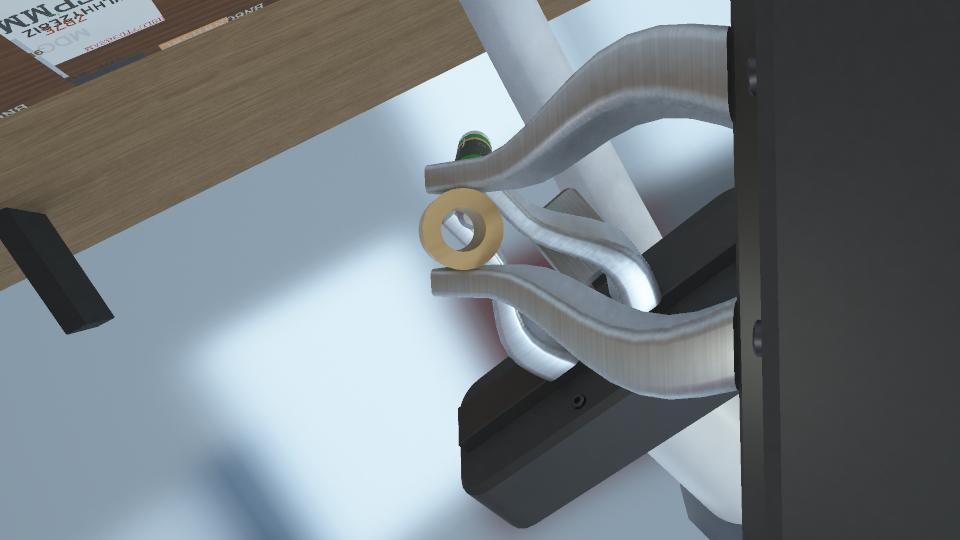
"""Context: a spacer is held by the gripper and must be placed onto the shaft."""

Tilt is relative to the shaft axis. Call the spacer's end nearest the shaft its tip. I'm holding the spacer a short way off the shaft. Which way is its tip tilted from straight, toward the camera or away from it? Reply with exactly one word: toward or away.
away

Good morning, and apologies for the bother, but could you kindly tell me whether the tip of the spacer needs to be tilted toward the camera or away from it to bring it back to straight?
Toward

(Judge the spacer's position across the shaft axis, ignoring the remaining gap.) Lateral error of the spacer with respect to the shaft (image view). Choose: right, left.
Left

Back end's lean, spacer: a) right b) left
a
